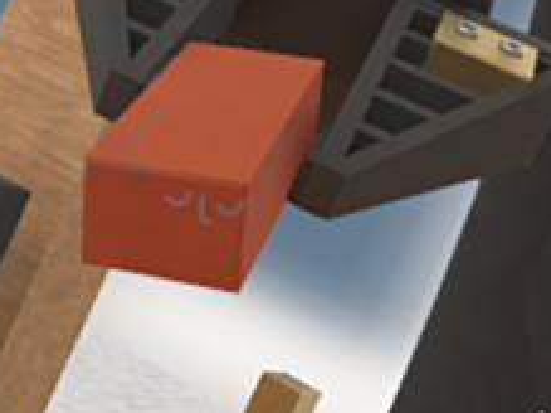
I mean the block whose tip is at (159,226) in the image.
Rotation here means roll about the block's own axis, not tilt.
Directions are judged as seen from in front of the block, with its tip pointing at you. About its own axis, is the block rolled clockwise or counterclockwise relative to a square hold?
counterclockwise
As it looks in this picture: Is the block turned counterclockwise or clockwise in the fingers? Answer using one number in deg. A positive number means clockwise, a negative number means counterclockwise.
-16
